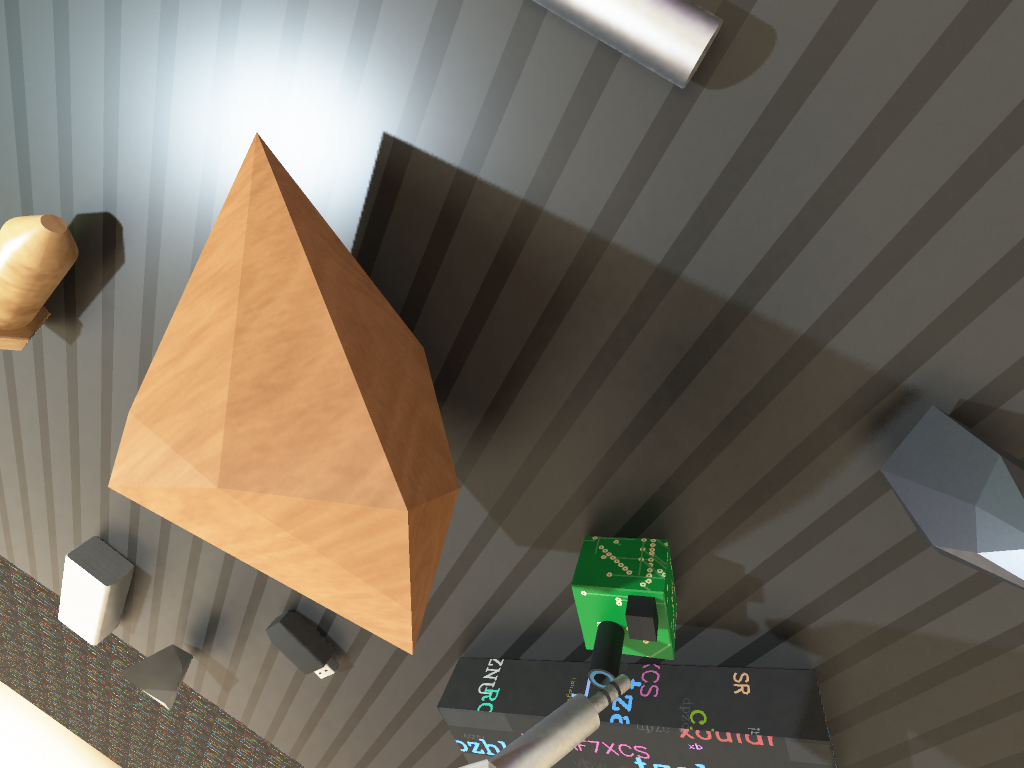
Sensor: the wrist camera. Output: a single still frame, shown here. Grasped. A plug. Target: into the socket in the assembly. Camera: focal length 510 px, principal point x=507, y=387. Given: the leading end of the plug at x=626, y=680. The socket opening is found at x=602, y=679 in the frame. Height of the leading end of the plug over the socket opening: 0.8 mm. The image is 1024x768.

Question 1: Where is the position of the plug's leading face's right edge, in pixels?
x=630, y=683
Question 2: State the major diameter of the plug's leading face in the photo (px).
12 px
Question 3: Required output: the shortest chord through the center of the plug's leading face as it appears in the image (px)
6 px
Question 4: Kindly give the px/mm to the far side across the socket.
2.5
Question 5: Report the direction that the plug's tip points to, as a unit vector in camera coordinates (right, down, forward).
[0.79, -0.18, 0.58]
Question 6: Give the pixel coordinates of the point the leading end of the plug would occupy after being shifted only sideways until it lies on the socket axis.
x=601, y=682
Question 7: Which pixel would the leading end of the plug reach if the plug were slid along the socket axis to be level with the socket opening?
x=627, y=676
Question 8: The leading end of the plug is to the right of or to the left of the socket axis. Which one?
right
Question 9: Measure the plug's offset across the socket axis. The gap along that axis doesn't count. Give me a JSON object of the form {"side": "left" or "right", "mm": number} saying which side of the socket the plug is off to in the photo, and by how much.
{"side": "right", "mm": 5.8}
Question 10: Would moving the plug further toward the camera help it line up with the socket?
No
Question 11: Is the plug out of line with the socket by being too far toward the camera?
Yes
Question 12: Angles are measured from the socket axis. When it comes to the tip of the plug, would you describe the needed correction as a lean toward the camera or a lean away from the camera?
Toward
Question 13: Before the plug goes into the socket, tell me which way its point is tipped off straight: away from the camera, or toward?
Away
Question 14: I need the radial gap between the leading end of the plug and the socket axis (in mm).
7.0 mm
